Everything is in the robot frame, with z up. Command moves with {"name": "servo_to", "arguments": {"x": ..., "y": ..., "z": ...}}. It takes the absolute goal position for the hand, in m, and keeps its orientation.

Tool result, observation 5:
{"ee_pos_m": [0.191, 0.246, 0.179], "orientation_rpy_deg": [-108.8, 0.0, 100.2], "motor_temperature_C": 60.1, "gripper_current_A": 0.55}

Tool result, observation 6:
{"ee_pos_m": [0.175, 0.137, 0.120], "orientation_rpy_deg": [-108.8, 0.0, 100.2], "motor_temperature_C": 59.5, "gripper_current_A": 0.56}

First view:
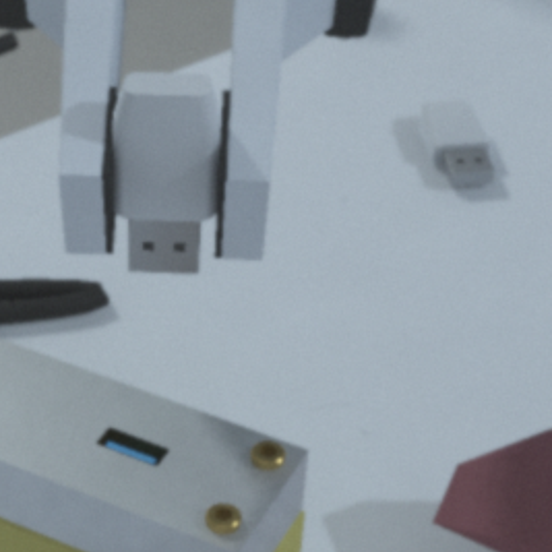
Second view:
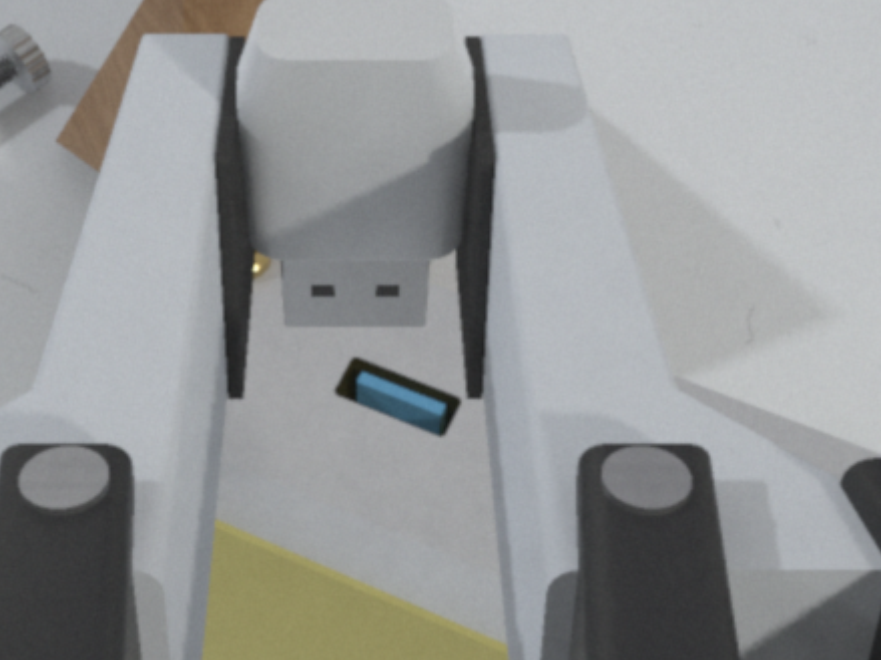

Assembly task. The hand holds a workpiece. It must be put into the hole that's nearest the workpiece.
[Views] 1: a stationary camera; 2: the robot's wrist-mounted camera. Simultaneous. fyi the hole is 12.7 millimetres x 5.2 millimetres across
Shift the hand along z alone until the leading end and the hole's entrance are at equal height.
{"name": "servo_to", "arguments": {"x": 0.175, "y": 0.137, "z": 0.087}}
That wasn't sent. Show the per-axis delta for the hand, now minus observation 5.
[-0.016, -0.109, -0.059]
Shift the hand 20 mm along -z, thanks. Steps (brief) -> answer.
Now at [0.175, 0.137, 0.120]
Move by [0.000, 0.000, -0.020]
x: 0.175 + 0.000 = 0.175
y: 0.137 + 0.000 = 0.137
z: 0.120 - 0.020 = 0.100
Final answer: {"name": "servo_to", "arguments": {"x": 0.175, "y": 0.137, "z": 0.100}}
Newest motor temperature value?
59.5 C
